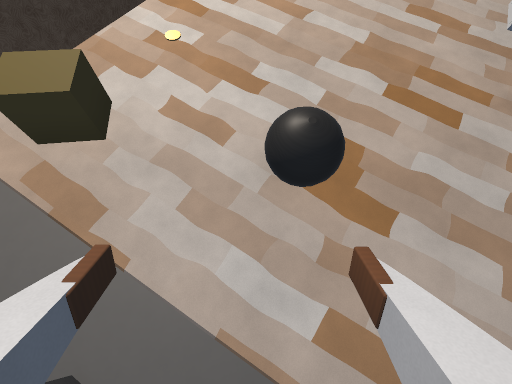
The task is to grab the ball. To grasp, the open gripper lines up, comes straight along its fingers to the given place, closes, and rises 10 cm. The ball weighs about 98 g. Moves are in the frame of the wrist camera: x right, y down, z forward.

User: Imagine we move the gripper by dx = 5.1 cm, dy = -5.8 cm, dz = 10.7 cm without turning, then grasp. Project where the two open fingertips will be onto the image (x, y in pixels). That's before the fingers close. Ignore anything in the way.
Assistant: (252, 150) and (367, 152)

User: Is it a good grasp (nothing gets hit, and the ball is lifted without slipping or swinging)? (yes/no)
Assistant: no

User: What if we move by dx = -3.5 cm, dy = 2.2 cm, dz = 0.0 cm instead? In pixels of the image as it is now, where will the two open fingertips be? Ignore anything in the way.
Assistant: (22, 315) and (260, 316)

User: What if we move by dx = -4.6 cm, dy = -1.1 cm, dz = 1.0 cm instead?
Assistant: (16, 227) and (235, 229)
